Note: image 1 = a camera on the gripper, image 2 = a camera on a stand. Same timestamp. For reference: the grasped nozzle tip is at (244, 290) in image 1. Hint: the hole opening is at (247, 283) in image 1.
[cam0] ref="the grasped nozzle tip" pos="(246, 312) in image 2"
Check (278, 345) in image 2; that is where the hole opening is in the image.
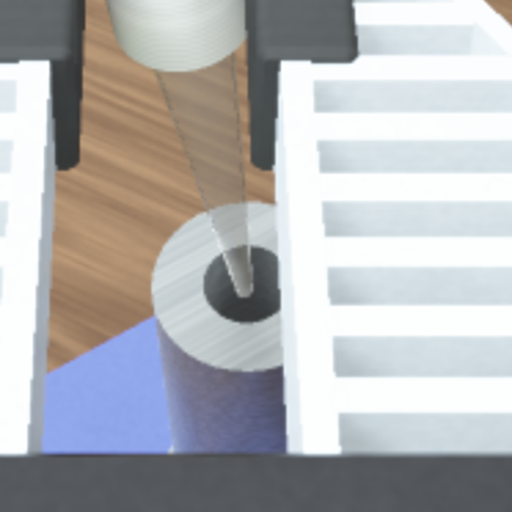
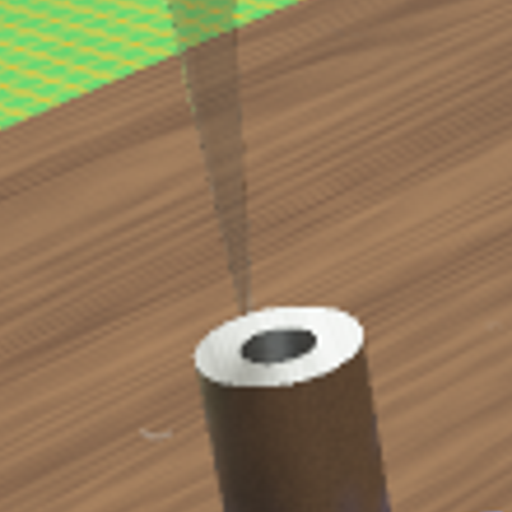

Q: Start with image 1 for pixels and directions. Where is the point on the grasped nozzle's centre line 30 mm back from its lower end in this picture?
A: (192, 50)

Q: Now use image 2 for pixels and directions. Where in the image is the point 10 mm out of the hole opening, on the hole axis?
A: (261, 246)

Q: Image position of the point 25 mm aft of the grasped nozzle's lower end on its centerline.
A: (207, 46)

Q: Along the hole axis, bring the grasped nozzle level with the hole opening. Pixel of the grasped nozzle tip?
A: (252, 344)

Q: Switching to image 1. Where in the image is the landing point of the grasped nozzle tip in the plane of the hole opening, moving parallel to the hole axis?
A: (246, 312)

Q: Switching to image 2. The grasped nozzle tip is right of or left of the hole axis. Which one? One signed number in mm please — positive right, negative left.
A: -2

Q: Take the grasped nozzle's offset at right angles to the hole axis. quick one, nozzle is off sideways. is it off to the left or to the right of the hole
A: to the left

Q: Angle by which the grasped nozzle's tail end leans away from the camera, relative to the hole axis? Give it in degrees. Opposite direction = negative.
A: 4.1

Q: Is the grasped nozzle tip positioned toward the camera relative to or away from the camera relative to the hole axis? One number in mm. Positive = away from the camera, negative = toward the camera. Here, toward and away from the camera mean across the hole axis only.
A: 1

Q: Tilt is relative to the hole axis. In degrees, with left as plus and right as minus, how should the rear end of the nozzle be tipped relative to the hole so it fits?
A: +1.7°

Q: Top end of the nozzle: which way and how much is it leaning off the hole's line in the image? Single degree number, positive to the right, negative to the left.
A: 1.7°

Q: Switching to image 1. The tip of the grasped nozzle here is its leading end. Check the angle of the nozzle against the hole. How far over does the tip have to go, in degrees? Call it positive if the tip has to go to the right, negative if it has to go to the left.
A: -4.4°

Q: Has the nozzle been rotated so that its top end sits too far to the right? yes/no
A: no
